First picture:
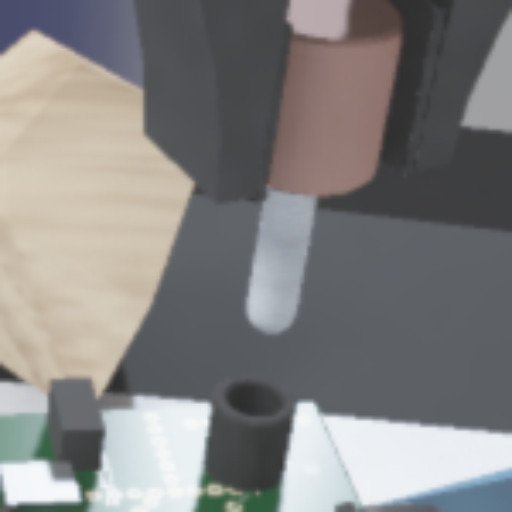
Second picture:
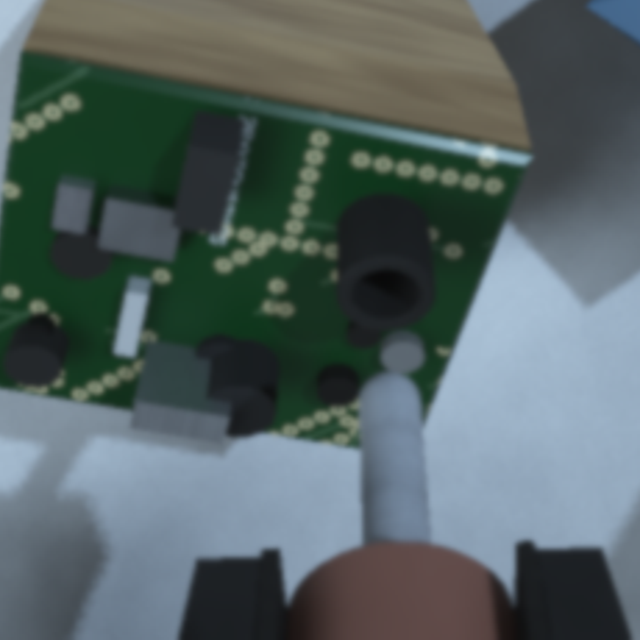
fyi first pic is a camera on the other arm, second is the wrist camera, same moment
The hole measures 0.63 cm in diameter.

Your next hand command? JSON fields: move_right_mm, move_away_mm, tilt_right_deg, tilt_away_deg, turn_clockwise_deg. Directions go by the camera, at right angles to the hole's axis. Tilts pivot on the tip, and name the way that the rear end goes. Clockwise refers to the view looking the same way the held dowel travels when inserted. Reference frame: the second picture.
{"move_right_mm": 0.1, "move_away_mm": -0.5, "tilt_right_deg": 0, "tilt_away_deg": 0, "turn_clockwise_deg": 0}
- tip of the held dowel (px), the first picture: (268, 328)
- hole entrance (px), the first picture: (255, 398)
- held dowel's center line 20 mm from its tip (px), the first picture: (295, 164)
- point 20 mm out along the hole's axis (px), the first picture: (280, 242)
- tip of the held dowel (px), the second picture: (388, 380)
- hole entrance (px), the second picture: (386, 297)
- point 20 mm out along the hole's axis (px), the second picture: (394, 480)
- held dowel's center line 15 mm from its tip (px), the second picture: (396, 537)
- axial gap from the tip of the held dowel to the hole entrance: 10 mm
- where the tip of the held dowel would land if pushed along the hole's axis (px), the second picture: (385, 300)
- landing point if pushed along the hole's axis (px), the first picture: (256, 400)
